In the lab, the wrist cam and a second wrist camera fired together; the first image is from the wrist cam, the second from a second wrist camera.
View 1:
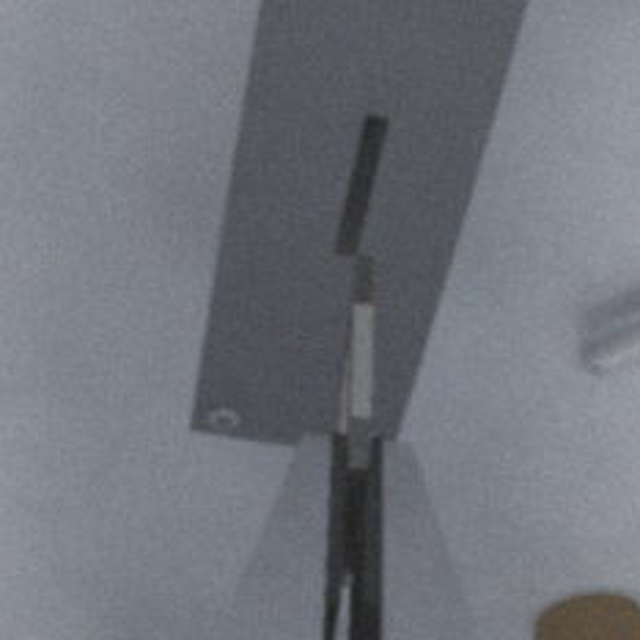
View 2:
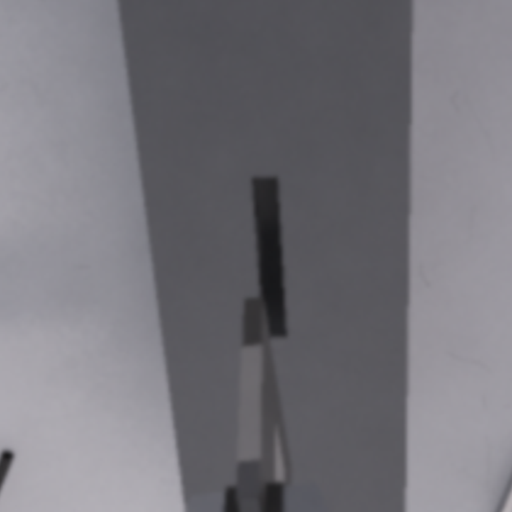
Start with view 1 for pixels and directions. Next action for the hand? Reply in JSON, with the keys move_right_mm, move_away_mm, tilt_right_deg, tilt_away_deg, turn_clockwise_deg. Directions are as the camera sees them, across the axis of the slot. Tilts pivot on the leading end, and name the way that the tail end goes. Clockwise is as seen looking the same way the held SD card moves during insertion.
{"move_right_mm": 0.1, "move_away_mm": -0.9, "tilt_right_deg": 0, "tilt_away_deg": 0, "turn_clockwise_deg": 5}
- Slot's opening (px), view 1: [360, 188]
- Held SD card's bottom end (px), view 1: [354, 326]
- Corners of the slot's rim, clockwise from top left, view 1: [365, 113], [389, 118], [355, 257], [332, 254]
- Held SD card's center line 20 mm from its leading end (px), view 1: [350, 443]
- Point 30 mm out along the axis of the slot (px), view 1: [355, 330]
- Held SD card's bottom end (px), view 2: [268, 383]
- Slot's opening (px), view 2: [270, 261]
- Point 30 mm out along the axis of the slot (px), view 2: [269, 399]
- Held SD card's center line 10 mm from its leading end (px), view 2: [268, 439]
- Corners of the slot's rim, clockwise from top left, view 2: [251, 177], [278, 176], [287, 337], [262, 338]
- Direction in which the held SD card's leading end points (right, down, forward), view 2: [0.03, -0.58, 0.81]
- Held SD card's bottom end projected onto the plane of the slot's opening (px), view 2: [269, 255]
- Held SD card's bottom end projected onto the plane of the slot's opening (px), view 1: [359, 193]
